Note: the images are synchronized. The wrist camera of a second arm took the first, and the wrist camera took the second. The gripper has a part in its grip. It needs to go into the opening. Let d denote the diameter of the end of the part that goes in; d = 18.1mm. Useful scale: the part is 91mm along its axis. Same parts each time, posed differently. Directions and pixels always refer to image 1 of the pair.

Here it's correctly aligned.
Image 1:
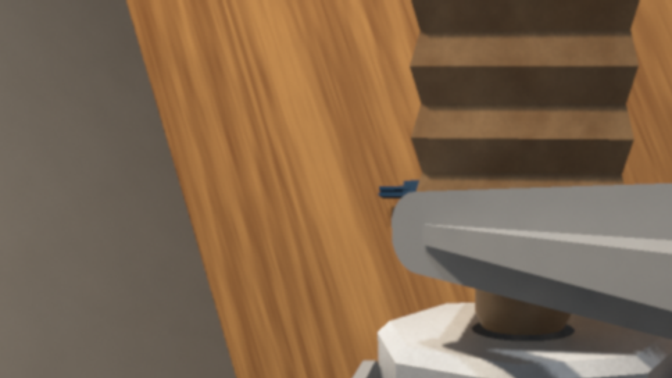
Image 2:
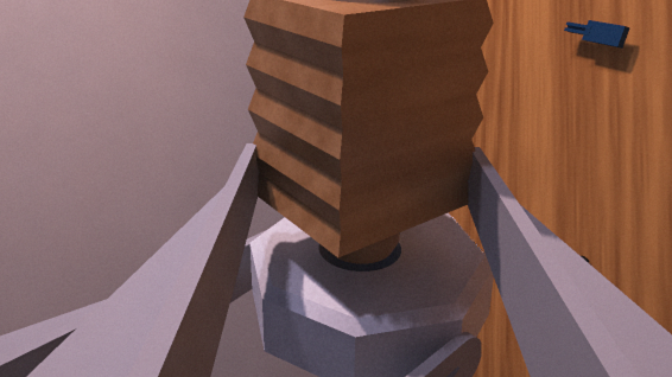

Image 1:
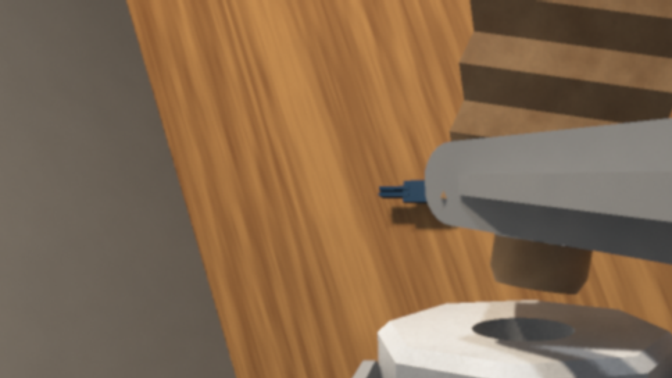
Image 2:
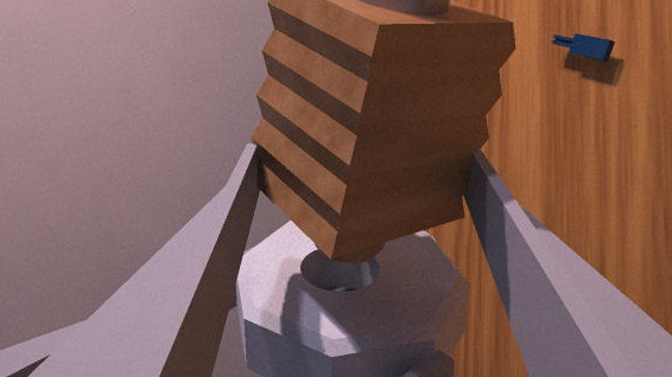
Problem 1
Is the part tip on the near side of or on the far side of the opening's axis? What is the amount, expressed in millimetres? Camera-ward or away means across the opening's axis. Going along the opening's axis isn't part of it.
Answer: near side, 0.3 mm
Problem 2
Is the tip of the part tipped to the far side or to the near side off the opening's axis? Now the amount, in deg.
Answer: near side, 5°
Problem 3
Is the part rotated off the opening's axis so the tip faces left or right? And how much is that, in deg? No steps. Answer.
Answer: left, 8°
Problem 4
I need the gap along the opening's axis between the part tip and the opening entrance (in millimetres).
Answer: 8.0 mm

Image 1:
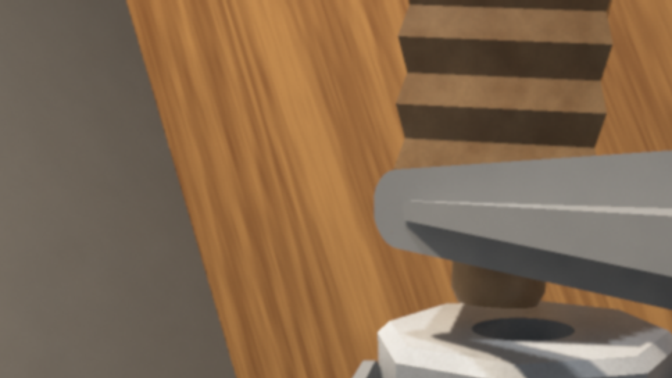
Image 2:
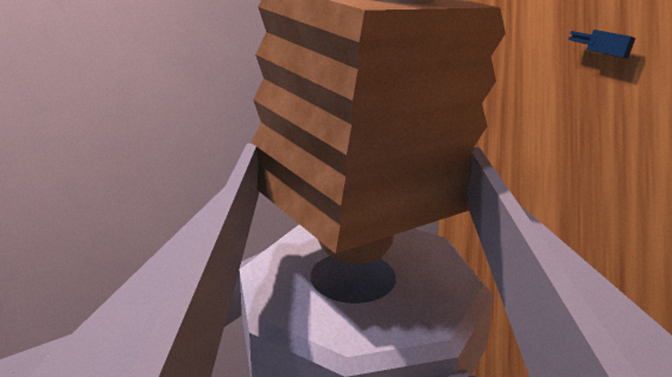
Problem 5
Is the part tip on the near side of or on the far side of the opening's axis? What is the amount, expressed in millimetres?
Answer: far side, 4.3 mm
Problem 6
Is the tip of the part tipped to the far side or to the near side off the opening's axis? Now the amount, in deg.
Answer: near side, 4°
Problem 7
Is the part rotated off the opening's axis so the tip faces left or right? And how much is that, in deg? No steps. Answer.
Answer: left, 3°
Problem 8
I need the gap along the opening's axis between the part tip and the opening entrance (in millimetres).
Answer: 4.0 mm
